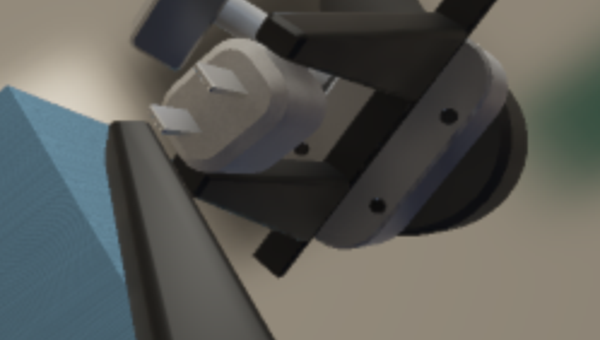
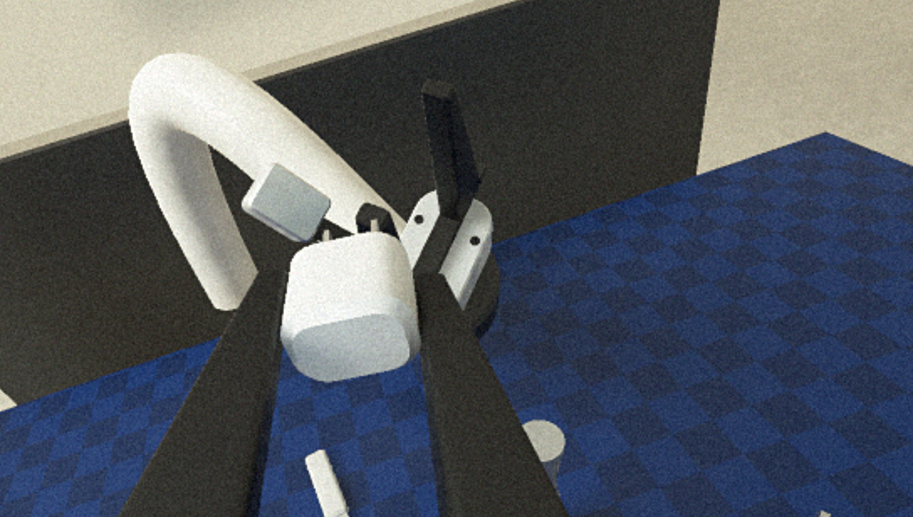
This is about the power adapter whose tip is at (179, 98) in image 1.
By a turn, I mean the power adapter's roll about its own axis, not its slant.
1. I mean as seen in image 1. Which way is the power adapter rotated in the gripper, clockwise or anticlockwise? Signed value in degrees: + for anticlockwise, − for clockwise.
-17
